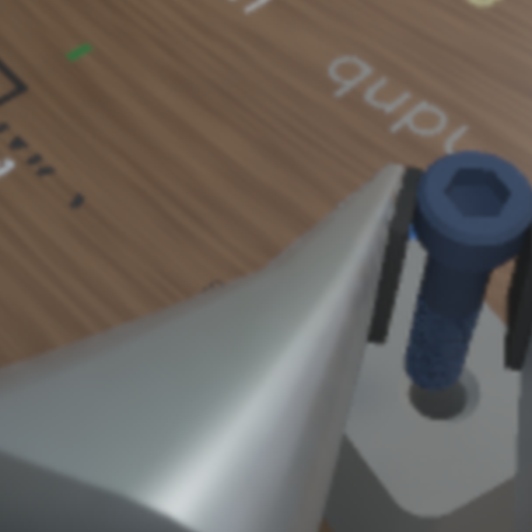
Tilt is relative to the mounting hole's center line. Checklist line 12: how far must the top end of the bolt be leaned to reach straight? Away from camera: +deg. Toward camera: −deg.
5.0°
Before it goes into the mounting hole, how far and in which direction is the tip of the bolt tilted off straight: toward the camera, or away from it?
5.0° away from the camera
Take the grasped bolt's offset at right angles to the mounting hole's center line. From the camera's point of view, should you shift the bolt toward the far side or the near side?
The far side
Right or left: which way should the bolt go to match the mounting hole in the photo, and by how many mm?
Right, 2 mm
